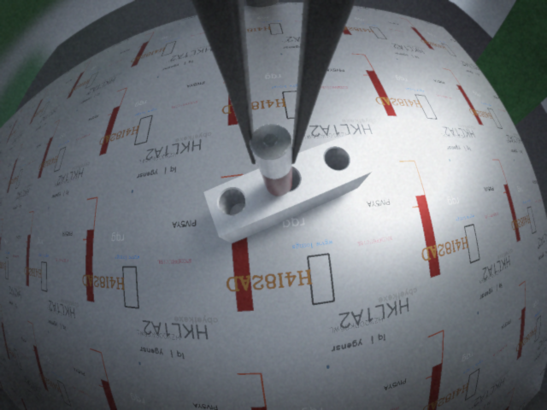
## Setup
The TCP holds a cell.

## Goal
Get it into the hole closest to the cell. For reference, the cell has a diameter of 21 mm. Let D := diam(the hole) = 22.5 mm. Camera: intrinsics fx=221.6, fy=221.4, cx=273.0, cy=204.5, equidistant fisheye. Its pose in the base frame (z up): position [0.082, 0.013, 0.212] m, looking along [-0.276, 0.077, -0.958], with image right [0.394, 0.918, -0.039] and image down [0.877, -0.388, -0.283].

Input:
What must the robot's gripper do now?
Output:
Swing the cell's tail end 2.4° right and 4.0° to the far side, pivoting on its bottom. Move the cell 6.2 mm right and 6.4 mm to the far side. Then guide it straight in.

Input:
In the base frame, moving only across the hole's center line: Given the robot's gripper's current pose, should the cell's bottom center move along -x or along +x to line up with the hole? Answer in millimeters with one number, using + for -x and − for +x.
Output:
+3.3

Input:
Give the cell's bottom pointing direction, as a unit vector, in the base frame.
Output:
[-0.05, 0.07, -1.00]

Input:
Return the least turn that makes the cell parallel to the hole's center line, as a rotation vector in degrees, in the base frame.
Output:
[-4, -3, 0]

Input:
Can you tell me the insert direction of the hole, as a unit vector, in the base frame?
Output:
[0.00, 0.00, -1.00]

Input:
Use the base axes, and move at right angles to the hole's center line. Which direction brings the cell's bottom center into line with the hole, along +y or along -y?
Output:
+y

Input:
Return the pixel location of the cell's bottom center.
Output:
(278, 183)

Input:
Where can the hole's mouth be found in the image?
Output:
(286, 178)

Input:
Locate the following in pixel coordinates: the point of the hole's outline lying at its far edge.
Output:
(286, 166)

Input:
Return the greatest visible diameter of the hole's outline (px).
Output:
27 px

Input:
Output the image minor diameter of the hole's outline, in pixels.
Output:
25 px

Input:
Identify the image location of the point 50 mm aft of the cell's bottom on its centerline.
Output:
(273, 157)

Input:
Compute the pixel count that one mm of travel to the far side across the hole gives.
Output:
1.1

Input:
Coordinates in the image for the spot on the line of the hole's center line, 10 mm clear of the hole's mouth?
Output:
(286, 173)

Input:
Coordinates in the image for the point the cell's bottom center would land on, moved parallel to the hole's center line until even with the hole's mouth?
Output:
(278, 185)
